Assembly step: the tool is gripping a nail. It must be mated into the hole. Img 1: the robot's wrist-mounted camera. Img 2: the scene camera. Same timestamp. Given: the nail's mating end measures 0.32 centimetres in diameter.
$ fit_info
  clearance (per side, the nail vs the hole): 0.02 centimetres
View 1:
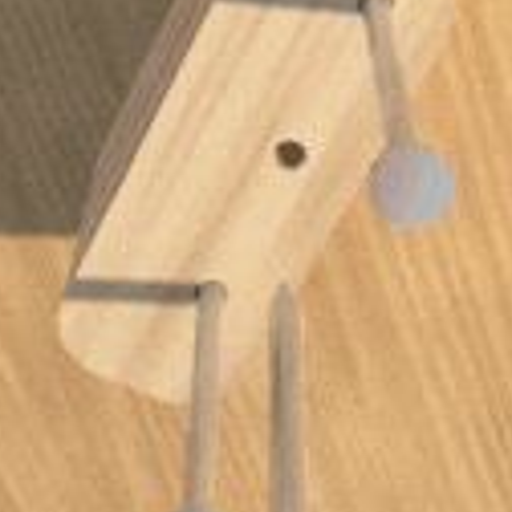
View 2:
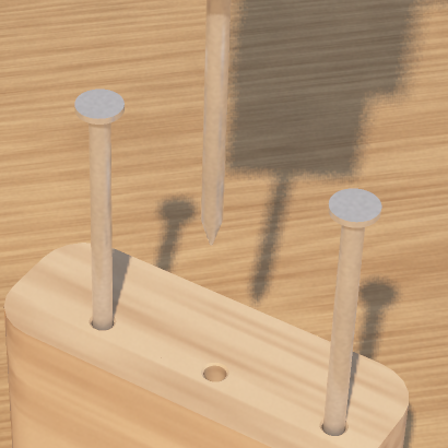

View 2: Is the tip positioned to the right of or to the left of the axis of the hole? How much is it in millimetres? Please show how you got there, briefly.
Tip at (211, 244), hole at (215, 372)
Gap along the axis ≈ 24.6 mm
Pushed straight in, it lands at (207, 367)
Its miss has a component of 8.2 px to the left
Scale that way ≈ 6.62 px/mm
Offset = 8.2 / 6.62 = 1.2 mm
Answer: 1.2 mm left
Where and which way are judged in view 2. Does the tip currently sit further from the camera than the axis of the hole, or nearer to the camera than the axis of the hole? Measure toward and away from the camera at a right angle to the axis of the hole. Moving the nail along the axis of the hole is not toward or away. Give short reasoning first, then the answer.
View 2: tip at (211, 244), hole at (215, 372)
View 1: tip at (283, 282), hole at (289, 156)
Let g be the gap along the axis, d the offset away from view 2's camera, and s the offset to the right in view 2
s ≈ -1.2 mm
In view 2 it looks 18.3 mm out along the axis: 0.72 g + 0.7 d = 18.3
In view 1 it looks -0.9 mm across the axis (right is positive): -1.0 d - 0.04 s = -0.9
Solving: g = 24.5 mm, d = 0.9 mm
Answer: Further
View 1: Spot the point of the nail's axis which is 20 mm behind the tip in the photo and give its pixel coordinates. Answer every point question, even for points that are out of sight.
(287, 410)
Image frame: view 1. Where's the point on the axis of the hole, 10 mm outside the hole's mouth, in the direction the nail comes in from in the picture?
(290, 198)
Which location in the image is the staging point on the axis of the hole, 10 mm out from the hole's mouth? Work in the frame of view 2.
(216, 323)
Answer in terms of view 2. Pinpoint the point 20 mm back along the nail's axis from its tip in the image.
(214, 133)
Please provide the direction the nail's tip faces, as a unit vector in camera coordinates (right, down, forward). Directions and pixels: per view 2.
[0.01, 0.74, 0.67]
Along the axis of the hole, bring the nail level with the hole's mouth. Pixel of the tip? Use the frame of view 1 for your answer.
(281, 166)
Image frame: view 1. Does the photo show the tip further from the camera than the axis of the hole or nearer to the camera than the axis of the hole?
Further
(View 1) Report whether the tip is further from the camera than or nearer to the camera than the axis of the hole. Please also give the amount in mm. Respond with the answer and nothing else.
1.3 mm further
